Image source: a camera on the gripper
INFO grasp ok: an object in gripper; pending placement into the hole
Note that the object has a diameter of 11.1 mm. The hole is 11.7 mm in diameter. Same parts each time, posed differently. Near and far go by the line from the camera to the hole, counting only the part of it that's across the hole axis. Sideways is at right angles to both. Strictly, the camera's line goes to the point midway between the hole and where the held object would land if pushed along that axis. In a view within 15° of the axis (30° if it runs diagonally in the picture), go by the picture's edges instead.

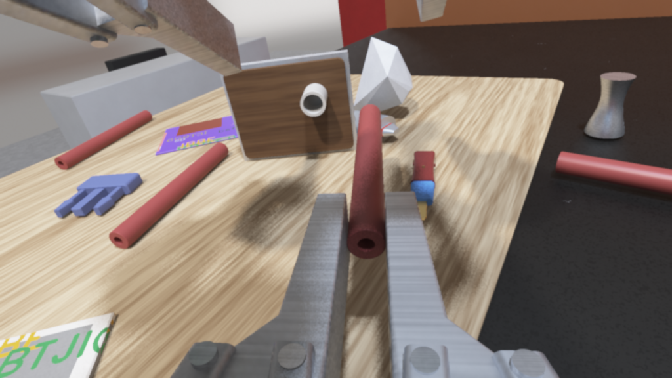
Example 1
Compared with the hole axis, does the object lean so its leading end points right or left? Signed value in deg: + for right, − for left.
2.4
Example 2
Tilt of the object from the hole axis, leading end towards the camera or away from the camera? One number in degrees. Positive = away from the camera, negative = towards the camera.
-0.6
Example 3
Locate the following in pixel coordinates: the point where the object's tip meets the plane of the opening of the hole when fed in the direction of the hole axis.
x=368, y=99

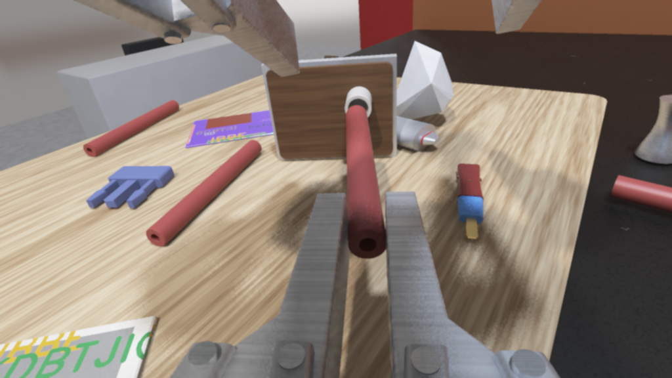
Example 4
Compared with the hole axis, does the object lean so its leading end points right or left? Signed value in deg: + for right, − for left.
-4.1
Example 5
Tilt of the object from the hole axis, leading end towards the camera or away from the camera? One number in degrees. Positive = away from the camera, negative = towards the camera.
0.7
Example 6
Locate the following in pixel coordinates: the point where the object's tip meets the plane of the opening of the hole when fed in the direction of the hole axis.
x=357, y=104

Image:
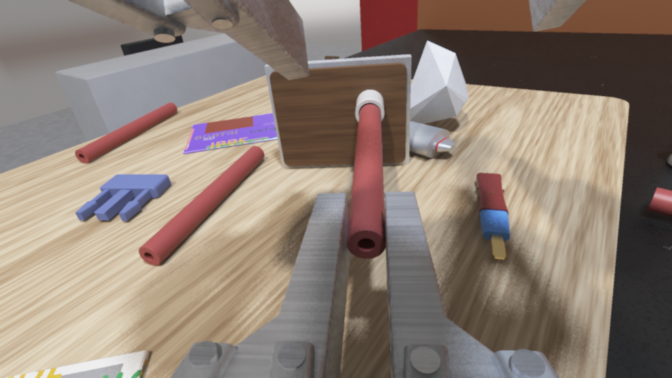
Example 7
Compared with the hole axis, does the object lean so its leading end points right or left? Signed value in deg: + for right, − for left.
0.0
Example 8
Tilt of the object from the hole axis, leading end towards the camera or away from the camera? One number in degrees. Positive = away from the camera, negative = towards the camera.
0.0
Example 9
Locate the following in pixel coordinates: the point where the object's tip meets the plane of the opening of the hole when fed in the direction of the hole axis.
x=370, y=114

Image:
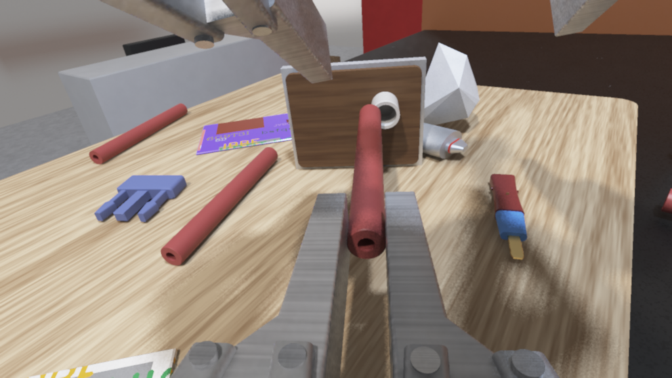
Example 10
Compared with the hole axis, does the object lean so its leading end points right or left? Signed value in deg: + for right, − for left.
0.0
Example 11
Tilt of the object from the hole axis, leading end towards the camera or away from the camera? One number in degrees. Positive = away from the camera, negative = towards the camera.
0.0
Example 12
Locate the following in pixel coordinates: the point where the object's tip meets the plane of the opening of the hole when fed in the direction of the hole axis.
x=370, y=112

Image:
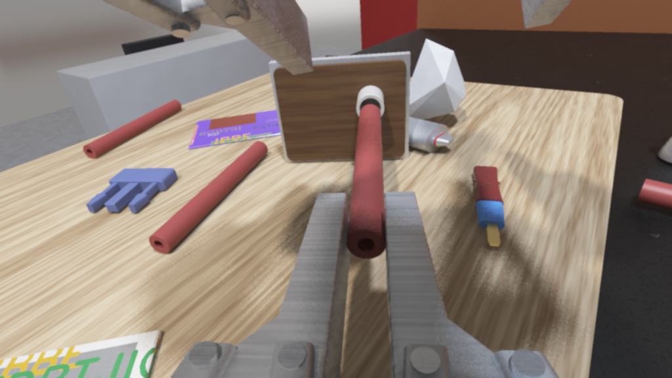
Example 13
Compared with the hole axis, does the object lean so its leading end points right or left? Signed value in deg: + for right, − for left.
0.0
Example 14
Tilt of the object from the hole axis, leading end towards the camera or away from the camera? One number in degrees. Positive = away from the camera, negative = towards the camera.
0.0
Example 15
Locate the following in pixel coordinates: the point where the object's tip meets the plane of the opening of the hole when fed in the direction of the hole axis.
x=370, y=108

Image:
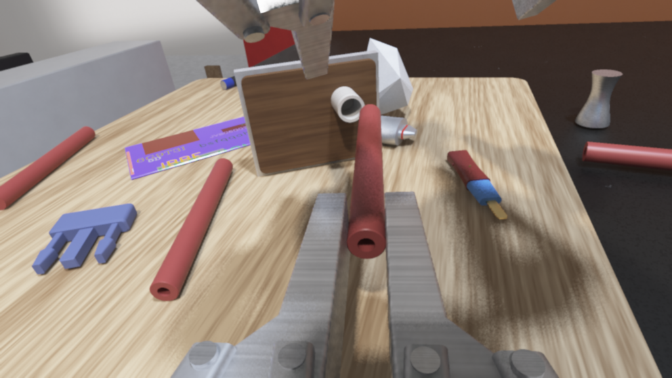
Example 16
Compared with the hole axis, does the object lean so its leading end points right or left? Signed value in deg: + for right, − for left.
18.3
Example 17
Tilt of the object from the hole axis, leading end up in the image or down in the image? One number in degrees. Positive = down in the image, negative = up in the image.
-0.8
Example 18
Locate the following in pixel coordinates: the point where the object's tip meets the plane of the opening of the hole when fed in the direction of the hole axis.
x=364, y=108

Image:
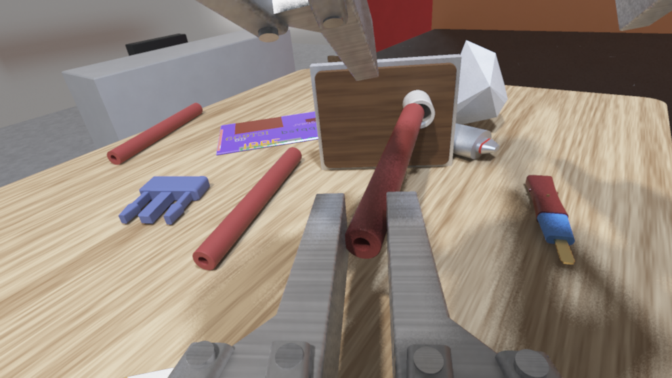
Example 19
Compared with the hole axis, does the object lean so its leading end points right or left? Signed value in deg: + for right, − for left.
12.4
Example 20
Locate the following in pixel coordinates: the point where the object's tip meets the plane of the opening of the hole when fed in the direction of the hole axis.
x=412, y=112

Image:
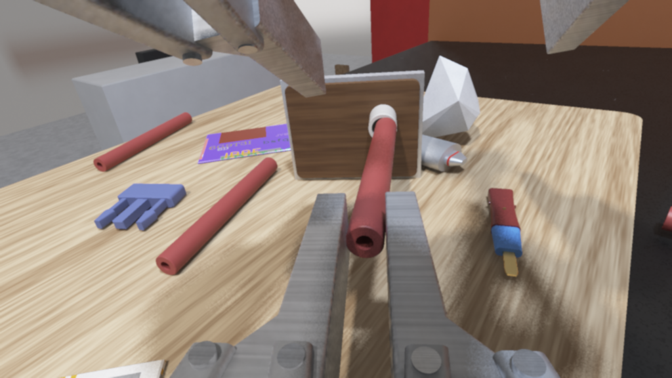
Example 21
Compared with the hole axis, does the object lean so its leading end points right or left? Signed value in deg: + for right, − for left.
3.4
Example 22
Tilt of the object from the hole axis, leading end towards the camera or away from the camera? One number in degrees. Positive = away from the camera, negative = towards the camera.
3.1
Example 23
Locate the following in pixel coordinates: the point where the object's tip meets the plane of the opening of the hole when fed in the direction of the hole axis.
x=386, y=126
